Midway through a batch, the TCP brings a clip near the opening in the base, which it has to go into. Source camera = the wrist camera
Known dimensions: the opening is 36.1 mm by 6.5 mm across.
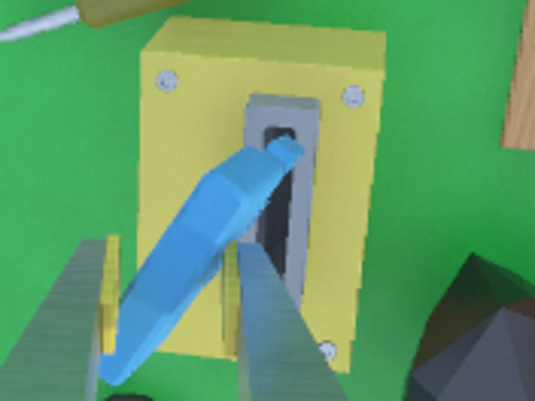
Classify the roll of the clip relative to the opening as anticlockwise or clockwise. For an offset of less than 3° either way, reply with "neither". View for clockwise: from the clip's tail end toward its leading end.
clockwise
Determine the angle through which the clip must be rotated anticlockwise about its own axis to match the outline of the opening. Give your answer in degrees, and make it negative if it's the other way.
29.5
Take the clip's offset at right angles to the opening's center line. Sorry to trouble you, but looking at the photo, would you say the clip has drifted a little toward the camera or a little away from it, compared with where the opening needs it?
toward
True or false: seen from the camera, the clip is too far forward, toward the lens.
True
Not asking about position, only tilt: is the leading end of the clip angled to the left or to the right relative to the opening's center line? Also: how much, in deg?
right, 10.6°
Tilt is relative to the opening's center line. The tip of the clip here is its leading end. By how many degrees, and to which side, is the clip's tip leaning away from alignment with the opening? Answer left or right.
10.6 degrees, right
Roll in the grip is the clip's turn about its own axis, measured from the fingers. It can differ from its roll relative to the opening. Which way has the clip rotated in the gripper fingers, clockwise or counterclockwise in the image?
Clockwise
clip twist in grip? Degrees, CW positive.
+31.8°
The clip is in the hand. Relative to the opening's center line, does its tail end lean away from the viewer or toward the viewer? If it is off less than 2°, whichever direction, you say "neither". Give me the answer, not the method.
toward
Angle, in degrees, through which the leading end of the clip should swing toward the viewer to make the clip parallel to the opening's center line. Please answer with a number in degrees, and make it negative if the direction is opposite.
4.6
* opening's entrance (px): x=273, y=213
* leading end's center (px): x=248, y=207
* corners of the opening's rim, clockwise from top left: x=263, y=125, x=297, y=128, x=282, y=296, x=251, y=292
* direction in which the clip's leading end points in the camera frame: [0.32, -0.28, 0.90]
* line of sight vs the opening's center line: 22.2°
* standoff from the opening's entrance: 14.1 mm
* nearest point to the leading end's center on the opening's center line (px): x=266, y=240
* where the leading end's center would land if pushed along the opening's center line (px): x=257, y=181
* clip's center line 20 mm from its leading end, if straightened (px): x=235, y=249
